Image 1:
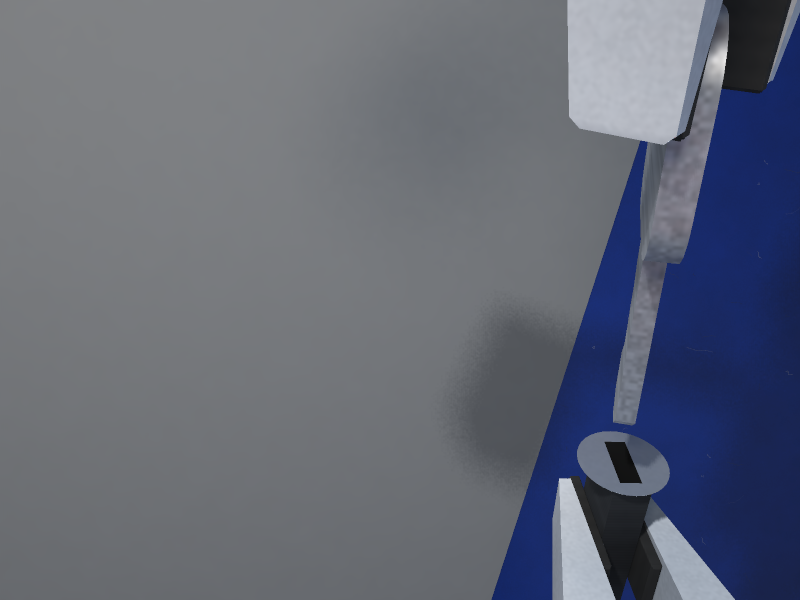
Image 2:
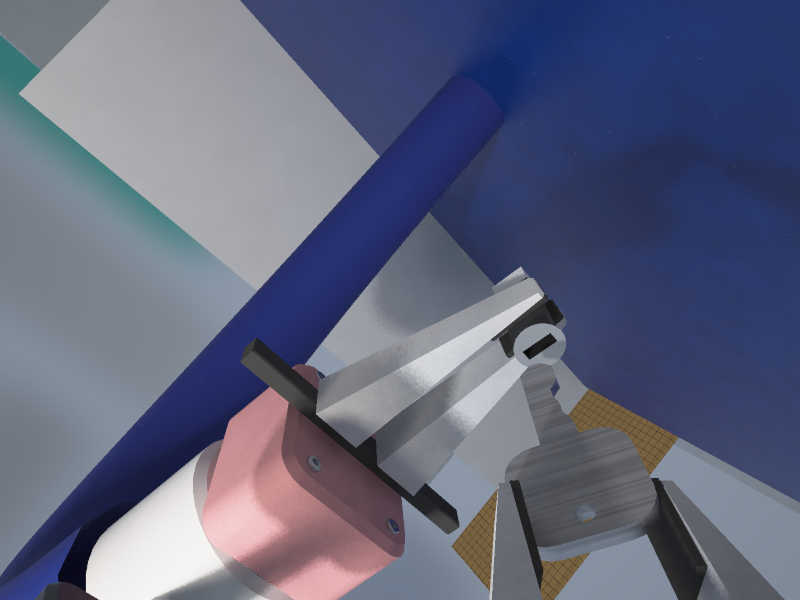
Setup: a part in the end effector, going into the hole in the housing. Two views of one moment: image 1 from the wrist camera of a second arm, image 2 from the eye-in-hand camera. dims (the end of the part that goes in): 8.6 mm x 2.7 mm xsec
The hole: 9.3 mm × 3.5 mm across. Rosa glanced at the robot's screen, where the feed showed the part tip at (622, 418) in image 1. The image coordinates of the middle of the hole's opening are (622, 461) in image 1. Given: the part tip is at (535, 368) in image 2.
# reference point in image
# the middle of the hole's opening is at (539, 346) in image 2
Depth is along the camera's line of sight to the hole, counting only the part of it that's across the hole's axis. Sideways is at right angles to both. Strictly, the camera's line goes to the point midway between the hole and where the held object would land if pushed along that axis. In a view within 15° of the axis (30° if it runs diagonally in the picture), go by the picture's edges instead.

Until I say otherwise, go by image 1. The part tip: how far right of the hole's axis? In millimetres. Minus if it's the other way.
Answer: -1.5

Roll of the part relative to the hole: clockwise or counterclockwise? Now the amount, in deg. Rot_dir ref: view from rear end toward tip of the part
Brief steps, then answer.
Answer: Across its tip, its midline runs from (612, 416) to (632, 419)
Matched to the hole, that would run from (613, 418) to (631, 417)
So it's rolled about 17° clockwise
Final answer: Clockwise, 17°

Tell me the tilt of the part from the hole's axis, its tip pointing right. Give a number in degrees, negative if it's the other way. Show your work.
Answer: Tip at (622, 418)
30 mm back along its center line: (655, 238)
If it were straight, that would be at (665, 236)
The difference has a component of 9.5 px left
At about 8.48 px/mm, that's 9.5 / 8.48 = 1.1 mm
Its rear end leans asin(1.1 / 30) = 2° that way, so its tip points right
Final answer: 2

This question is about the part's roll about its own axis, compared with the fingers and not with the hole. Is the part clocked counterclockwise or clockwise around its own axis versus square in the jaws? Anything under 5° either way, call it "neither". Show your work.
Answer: Across its tip, its midline runs from (612, 416) to (632, 419)
Square in the fingers, that would run from (613, 414) to (631, 422)
So it's rolled about 23° counterclockwise
Final answer: Counterclockwise

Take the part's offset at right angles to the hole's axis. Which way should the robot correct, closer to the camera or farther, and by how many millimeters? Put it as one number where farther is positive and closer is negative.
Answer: +3.7 mm

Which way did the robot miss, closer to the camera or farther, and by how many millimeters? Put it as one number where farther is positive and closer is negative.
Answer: -3.7 mm

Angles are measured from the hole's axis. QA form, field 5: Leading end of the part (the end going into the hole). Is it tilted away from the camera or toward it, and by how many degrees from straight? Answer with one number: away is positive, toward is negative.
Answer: 2°

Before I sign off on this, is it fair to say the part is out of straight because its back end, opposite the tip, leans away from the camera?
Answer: No

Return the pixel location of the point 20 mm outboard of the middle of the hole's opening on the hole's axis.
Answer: (647, 362)

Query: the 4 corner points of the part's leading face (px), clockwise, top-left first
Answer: (613, 411), (632, 414), (632, 425), (612, 422)

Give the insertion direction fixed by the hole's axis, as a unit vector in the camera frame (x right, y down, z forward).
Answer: [0.00, 0.86, 0.50]

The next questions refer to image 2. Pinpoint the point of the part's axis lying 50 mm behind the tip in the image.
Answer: (585, 512)

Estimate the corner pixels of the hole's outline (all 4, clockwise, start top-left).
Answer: (522, 351), (550, 332), (557, 340), (529, 359)

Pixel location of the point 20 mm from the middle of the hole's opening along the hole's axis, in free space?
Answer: (558, 388)

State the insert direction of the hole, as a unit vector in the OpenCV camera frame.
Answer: [-0.03, -0.46, 0.89]

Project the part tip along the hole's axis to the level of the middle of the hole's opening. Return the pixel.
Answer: (525, 345)

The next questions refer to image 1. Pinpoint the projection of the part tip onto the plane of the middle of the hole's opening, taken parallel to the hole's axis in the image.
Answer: (609, 473)

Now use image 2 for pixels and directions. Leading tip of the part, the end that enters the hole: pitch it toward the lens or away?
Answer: Toward the lens

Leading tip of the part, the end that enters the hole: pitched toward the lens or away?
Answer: Away
